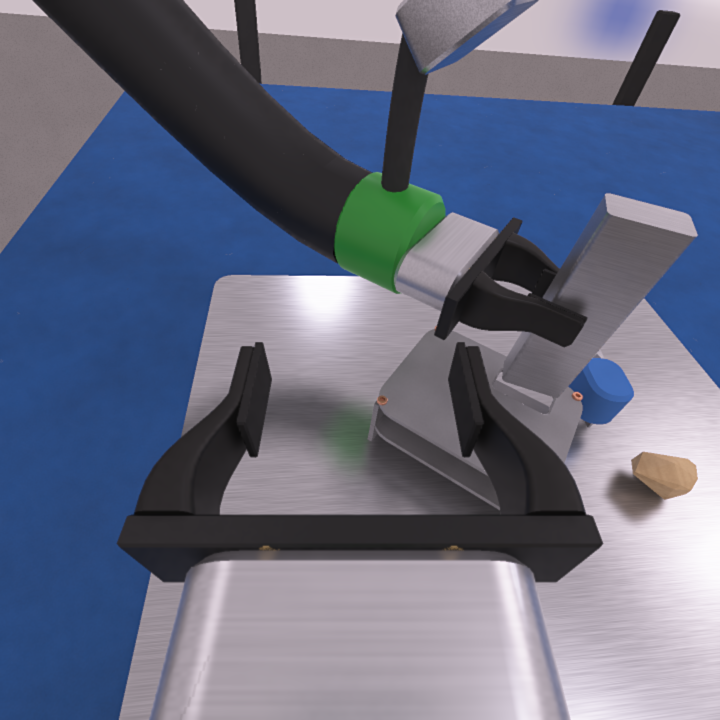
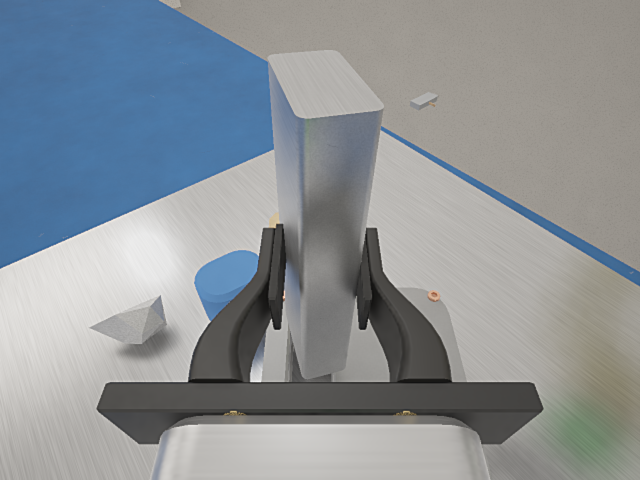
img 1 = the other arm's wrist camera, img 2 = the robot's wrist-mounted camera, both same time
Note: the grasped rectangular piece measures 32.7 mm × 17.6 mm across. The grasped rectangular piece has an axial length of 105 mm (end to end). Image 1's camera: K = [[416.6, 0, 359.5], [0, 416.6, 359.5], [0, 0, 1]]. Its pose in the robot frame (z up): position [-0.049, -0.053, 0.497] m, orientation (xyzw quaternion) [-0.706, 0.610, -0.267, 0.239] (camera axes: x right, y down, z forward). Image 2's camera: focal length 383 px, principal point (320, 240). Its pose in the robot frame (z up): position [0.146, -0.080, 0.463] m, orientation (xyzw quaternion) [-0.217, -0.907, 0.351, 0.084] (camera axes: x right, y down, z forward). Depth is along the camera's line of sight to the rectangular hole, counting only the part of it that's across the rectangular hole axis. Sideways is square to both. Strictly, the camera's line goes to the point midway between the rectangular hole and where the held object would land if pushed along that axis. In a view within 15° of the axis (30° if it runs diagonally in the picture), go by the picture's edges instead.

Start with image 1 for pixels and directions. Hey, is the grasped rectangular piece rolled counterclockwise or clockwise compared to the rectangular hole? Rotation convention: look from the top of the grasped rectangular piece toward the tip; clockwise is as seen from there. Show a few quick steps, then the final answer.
Across its tip, its midline runs from (503, 369) to (559, 387)
Matched to the rectangular hole, that would run from (504, 364) to (558, 392)
So it's rolled about 16° counterclockwise
So: counterclockwise

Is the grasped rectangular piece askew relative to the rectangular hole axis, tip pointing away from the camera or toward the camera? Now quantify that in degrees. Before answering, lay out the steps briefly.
Tip at (531, 378)
50 mm back along its center line: (575, 316)
If it were straight, that would be at (571, 313)
The difference has a component of 1.1 px toward the camera
At about 1.21 px/mm, that's 1.1 / 1.21 = 0.9 mm
Its top leans asin(0.9 / 50) = 1° that way, so its tip points away from the camera
So: away, 1 degree

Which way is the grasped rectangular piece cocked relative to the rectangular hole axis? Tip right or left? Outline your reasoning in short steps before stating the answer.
Tip at (531, 378)
50 mm back along its center line: (575, 316)
If it were straight, that would be at (571, 313)
The difference has a component of 5.4 px right
At about 2.23 px/mm, that's 5.4 / 2.23 = 2.4 mm
Its top leans asin(2.4 / 50) = 3° that way, so its tip points left
So: left

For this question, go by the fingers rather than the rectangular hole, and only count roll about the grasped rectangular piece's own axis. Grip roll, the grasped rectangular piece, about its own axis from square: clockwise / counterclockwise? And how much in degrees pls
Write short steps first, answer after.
Across its tip, its midline runs from (503, 369) to (559, 387)
Square in the fingers, that would run from (504, 364) to (558, 392)
So it's rolled about 16° counterclockwise
So: counterclockwise, 16 degrees
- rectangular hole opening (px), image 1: (524, 390)
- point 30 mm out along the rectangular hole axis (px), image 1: (544, 356)
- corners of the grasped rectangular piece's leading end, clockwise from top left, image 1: (504, 358), (559, 375), (559, 399), (501, 380)
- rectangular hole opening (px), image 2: (310, 351)
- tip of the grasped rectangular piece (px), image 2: (314, 337)
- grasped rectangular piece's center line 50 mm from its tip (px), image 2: (316, 254)
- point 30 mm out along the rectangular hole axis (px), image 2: (309, 314)
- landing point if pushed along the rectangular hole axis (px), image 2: (314, 352)
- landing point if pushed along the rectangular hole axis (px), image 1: (522, 391)

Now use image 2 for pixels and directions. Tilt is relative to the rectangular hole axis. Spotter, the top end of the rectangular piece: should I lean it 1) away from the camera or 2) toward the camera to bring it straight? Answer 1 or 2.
2

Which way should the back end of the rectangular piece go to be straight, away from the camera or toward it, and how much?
Toward the camera, 3 degrees.

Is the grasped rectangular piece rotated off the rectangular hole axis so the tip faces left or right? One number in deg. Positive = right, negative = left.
-1
